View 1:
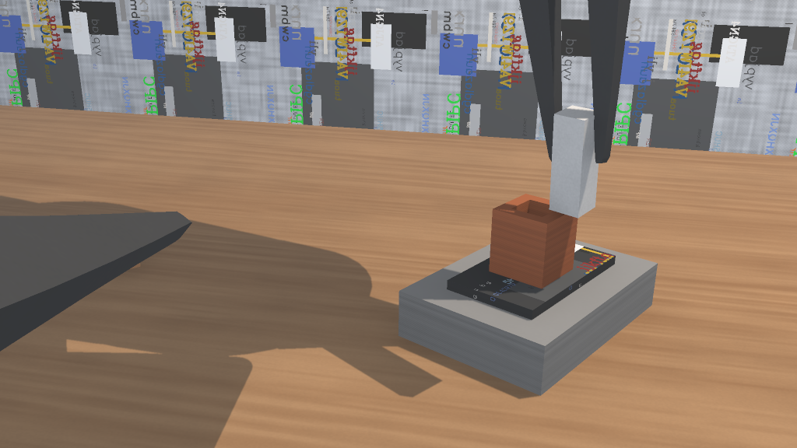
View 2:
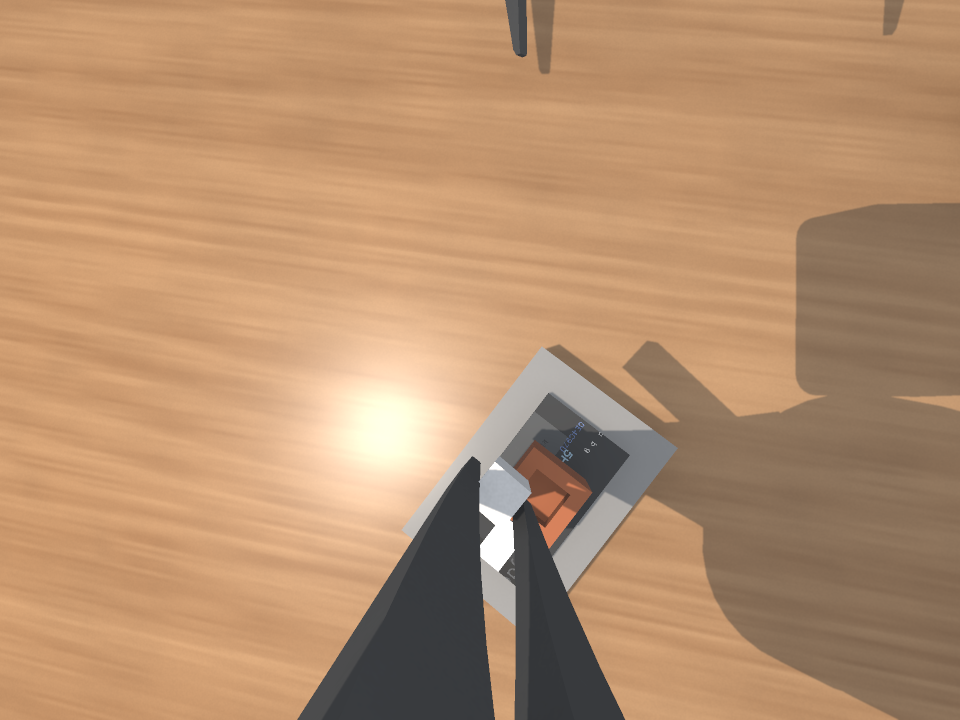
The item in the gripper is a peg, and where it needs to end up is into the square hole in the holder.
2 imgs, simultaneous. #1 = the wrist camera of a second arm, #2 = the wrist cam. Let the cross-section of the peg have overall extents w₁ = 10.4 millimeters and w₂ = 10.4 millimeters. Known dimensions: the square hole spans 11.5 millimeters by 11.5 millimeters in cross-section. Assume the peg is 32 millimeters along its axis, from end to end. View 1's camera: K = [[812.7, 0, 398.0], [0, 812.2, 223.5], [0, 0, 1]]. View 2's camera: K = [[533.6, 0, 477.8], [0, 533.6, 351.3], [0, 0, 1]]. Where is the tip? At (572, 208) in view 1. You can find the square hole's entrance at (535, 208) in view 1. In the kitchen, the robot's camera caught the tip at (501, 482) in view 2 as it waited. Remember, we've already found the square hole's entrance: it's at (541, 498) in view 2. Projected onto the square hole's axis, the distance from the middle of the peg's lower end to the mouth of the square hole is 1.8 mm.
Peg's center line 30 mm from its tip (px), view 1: (578, 117)
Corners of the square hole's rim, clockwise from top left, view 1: (511, 208), (529, 199), (560, 207), (542, 217)
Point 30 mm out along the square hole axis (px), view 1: (543, 117)
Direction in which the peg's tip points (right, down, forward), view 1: [0.03, 0.90, 0.43]
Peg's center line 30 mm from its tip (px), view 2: (498, 494)
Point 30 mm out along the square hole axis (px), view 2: (541, 525)
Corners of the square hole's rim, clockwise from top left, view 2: (537, 468), (570, 495), (545, 528), (511, 501)
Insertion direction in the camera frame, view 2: [0.11, 0.07, 0.99]
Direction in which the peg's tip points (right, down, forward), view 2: [0.07, 0.15, 0.99]
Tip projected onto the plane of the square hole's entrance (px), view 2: (502, 481)
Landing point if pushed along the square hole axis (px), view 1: (571, 213)

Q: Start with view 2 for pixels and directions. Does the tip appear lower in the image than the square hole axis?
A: No

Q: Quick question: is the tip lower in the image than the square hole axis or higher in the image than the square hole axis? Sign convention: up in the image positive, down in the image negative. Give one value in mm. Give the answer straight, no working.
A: 4

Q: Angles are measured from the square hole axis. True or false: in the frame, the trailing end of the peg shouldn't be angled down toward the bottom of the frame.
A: False

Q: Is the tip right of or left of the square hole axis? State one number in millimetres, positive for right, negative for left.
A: -11

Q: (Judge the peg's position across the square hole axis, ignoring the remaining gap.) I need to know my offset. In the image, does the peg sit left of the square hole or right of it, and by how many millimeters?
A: Left of it, 11 mm

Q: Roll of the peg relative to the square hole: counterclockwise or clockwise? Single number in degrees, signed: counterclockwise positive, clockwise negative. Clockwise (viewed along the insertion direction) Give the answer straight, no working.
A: -2

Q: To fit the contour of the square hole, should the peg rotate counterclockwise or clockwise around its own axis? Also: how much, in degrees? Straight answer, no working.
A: Counterclockwise, 2°

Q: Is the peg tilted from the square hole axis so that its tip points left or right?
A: Left

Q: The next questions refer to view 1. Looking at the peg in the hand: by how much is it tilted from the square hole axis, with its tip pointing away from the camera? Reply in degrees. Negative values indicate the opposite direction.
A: 5

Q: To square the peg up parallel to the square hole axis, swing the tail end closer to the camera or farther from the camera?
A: Farther

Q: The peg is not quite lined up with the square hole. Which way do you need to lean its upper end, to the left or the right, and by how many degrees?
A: To the right, 2°

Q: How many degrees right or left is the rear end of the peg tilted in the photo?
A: 2° left.
